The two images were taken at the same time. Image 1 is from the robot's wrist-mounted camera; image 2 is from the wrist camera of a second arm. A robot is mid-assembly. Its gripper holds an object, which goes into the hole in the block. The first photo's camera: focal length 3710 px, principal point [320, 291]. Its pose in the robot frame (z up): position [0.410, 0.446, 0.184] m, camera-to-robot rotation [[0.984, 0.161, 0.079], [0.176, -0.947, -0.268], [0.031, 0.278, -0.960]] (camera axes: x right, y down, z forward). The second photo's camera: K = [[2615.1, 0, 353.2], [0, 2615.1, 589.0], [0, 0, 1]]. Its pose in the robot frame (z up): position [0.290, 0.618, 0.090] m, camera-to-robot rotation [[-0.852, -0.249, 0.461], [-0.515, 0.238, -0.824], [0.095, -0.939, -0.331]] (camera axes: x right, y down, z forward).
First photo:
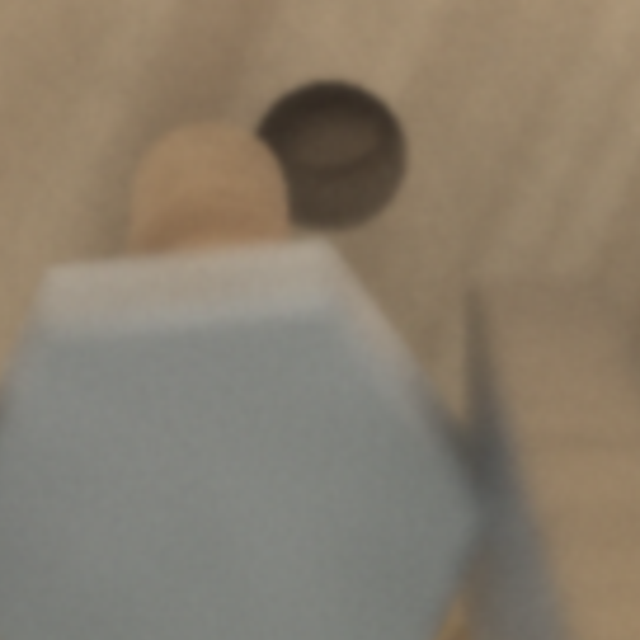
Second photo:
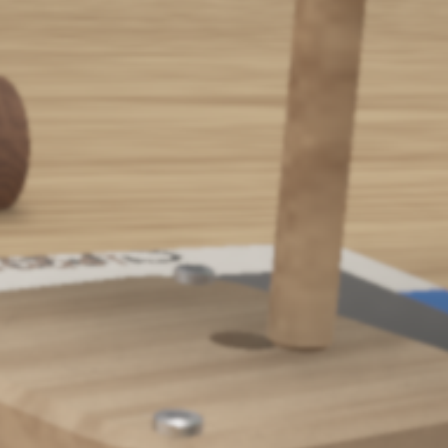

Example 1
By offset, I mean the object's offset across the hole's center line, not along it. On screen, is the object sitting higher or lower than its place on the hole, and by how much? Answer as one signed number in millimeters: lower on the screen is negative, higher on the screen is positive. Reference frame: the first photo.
-1.5 mm
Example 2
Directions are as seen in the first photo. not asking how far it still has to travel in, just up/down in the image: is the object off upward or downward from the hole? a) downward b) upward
a
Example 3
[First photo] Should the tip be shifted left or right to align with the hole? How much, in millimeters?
right, 5.2 mm
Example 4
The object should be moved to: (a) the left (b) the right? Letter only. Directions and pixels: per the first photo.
b
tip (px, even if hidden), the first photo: [209, 191]
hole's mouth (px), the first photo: [328, 156]
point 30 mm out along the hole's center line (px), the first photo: [357, 359]
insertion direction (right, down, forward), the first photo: [-0.03, -0.28, 0.96]
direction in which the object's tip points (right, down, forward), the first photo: [-0.03, -0.28, 0.96]
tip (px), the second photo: [299, 345]
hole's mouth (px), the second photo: [243, 340]
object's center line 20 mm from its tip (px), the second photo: [318, 140]
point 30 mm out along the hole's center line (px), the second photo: [269, 29]
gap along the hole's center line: 0.1 mm
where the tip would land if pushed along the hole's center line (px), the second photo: [299, 346]
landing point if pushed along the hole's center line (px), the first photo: [209, 190]
